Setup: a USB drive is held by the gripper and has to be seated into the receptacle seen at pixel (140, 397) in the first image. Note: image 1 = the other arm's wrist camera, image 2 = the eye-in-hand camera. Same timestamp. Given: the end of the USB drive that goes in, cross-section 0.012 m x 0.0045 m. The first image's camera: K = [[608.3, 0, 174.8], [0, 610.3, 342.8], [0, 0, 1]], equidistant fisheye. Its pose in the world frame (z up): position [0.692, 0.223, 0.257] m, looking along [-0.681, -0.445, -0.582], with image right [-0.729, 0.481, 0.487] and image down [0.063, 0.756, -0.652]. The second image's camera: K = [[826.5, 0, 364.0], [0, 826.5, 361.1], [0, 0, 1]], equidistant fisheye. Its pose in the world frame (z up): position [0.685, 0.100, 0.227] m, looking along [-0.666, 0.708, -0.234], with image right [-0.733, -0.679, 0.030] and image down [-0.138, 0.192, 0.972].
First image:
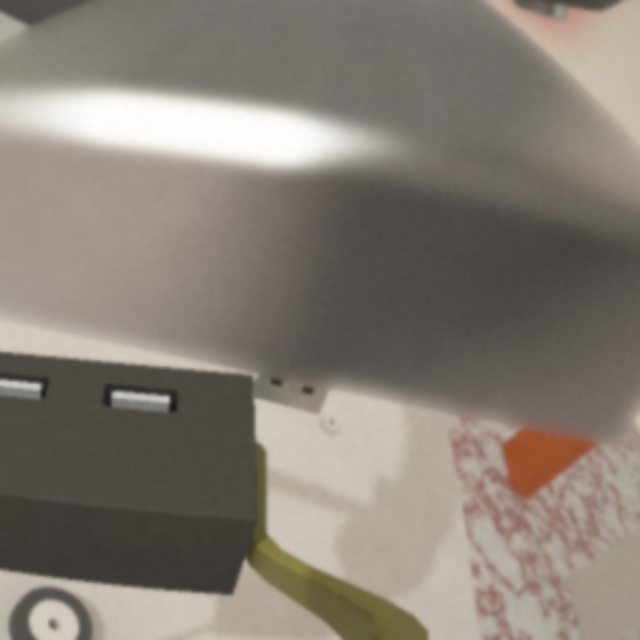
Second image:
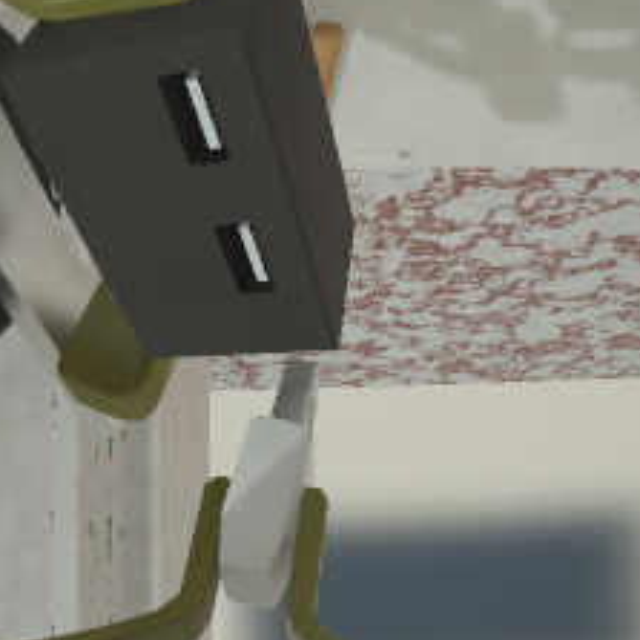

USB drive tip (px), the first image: (287,396)
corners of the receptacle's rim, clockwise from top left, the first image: (105,383), (179,390), (177,412), (100,405)
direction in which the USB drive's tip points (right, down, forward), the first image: [-0.06, 0.67, 0.74]
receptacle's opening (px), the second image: (245,260)
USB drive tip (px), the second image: (303,383)
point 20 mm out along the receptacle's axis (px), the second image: (216,384)
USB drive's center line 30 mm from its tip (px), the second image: (253,565)
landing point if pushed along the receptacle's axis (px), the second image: (304,377)
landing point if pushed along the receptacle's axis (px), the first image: (286,401)
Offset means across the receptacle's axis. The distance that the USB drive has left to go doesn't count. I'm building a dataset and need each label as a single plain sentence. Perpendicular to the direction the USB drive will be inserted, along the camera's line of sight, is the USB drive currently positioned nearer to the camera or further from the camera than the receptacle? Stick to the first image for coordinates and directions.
It is positioned further from the camera.
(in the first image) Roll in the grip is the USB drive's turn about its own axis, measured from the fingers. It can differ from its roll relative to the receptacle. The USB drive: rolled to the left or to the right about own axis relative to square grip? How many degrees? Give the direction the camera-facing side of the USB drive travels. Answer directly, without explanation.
0°
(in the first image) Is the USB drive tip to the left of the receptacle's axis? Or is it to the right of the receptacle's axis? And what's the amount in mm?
right, 25 mm
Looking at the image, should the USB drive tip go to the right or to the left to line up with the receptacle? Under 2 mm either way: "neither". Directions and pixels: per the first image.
left
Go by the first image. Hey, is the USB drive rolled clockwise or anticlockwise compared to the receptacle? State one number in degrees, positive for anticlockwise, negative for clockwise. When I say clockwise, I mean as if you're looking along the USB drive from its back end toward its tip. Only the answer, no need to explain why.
-13
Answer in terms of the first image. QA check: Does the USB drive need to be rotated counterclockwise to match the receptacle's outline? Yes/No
Yes
